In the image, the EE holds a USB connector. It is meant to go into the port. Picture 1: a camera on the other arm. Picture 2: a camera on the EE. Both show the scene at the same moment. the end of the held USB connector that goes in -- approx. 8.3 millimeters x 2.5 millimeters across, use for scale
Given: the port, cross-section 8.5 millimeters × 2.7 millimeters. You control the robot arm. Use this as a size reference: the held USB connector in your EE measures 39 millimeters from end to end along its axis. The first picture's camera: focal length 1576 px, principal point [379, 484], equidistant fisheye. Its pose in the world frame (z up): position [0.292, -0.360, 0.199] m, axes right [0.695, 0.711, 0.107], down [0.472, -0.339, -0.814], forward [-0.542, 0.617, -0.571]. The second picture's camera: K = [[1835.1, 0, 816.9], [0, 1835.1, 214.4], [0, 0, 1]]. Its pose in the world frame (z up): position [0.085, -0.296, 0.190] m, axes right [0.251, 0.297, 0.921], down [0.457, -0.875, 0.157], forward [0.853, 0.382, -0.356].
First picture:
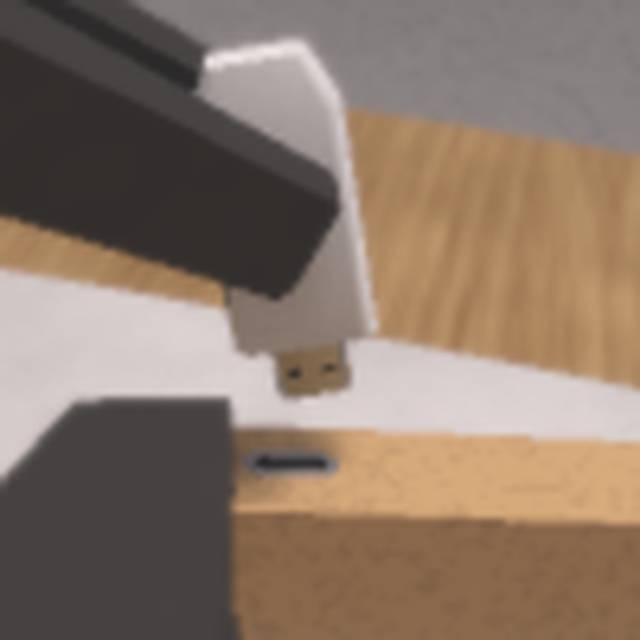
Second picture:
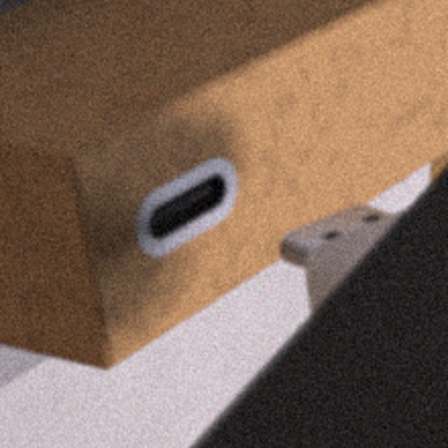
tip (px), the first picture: [316, 390]
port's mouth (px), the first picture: [291, 463]
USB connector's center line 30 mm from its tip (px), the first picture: [269, 136]
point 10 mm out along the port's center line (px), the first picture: [298, 388]
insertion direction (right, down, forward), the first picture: [-0.11, 0.81, 0.57]
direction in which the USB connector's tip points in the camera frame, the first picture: [0.14, 0.81, 0.57]
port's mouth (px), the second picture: [188, 206]
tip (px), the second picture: [323, 232]
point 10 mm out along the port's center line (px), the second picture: [300, 228]
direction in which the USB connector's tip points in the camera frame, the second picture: [-0.80, -0.23, 0.55]
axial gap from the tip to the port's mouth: 10 mm
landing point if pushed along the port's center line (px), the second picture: [207, 209]
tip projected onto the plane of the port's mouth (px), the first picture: [308, 470]
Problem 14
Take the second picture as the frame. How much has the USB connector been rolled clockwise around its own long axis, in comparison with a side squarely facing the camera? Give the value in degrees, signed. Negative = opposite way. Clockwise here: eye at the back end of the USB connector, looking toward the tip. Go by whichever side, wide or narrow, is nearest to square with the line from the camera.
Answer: -35
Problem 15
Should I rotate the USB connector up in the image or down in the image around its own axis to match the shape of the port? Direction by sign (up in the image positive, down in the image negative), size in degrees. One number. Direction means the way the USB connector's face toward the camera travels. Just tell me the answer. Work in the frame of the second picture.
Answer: -1
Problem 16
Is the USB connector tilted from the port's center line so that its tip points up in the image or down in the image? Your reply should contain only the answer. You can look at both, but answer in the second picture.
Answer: up
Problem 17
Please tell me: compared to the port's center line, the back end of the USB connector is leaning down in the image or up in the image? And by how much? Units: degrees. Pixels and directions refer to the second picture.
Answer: down, 6 deg
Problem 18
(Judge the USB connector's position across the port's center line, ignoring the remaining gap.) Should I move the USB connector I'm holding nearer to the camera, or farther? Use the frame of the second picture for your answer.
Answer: I should move it nearer.
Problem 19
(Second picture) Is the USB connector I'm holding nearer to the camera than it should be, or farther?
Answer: It's farther than it should be.
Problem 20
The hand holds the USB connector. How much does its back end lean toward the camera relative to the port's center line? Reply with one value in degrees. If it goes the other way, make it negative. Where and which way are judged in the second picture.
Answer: +13
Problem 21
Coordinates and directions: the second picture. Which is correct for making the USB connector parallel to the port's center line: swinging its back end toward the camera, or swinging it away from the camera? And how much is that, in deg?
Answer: away, 13 deg
